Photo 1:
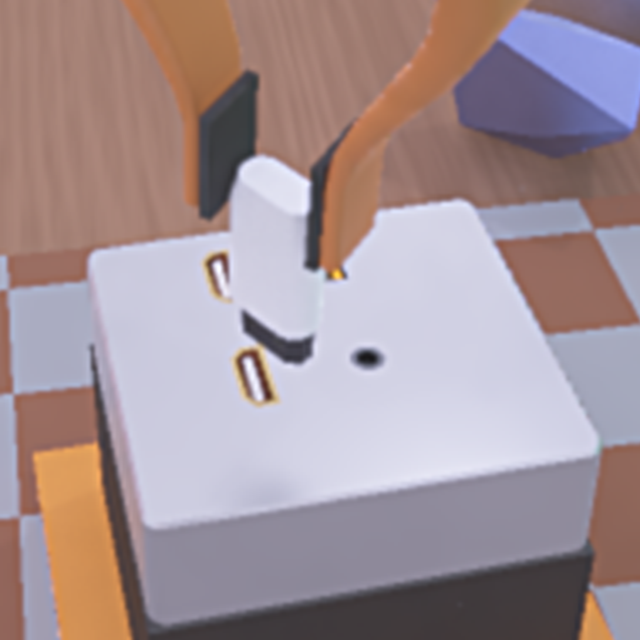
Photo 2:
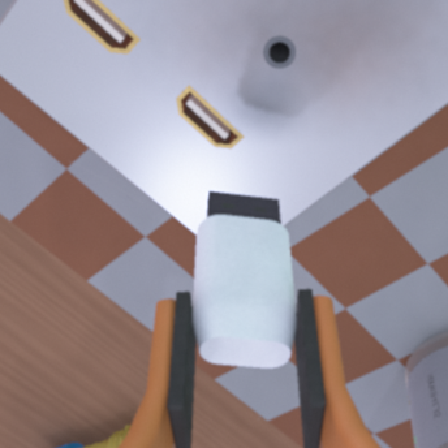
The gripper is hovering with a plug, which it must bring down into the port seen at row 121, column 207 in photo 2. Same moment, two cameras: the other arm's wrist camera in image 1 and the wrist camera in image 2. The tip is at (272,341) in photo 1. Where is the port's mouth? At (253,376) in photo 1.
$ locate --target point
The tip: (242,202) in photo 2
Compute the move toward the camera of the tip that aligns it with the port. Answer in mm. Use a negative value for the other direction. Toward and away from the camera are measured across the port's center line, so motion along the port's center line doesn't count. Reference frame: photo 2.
+5.8
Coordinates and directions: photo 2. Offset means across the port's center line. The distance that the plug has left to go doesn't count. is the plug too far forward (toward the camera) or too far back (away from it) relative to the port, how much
too far back, 5.8 mm
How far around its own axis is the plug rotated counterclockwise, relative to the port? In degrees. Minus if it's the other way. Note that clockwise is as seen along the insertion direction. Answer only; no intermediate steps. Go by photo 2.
+35
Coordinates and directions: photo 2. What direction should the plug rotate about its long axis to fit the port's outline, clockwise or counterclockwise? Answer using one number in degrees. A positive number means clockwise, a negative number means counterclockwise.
+35
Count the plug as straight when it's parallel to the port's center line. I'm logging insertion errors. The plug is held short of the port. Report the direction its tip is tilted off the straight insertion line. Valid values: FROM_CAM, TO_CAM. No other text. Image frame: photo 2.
TO_CAM
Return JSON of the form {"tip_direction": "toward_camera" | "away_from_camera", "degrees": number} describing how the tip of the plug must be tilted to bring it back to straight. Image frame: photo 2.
{"tip_direction": "away_from_camera", "degrees": 5}
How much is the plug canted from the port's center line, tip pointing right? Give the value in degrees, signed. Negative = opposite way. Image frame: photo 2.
-7
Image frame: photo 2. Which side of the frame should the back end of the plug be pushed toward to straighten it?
Left
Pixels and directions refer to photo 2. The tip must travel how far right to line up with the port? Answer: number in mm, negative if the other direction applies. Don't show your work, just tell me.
-10.8
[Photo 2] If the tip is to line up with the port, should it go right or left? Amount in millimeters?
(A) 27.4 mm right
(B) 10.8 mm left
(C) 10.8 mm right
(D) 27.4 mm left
B
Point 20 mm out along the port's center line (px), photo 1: (252,290)
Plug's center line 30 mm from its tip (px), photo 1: (279,217)
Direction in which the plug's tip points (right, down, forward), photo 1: [-0.03, 0.72, 0.69]
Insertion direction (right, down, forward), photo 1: [0.00, 0.82, 0.58]
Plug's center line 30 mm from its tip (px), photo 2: (244,319)
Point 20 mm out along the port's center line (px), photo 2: (193,168)
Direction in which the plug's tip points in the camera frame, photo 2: [-0.02, -0.72, 0.69]
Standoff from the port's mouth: 18.7 mm
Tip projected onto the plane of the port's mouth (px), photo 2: (250,156)
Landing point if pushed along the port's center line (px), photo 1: (272,422)
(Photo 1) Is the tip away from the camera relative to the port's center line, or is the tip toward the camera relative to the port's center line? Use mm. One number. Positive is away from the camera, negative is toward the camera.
-11.8
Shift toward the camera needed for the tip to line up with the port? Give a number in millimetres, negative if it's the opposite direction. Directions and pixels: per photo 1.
-11.8
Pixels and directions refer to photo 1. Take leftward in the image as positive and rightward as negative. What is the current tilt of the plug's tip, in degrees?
2°
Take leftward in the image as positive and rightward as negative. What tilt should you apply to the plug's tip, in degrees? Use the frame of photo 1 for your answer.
-2°
